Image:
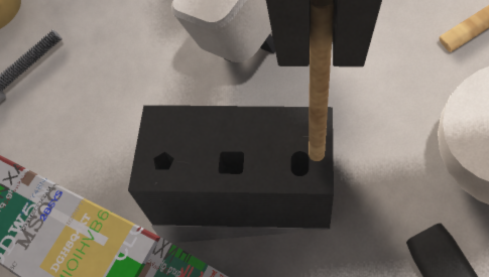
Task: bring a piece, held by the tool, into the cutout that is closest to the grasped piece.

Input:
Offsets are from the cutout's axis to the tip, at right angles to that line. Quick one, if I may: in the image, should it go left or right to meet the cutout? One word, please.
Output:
left

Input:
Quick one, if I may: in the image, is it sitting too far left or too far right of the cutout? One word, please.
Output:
right

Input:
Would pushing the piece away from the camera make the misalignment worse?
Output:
Yes
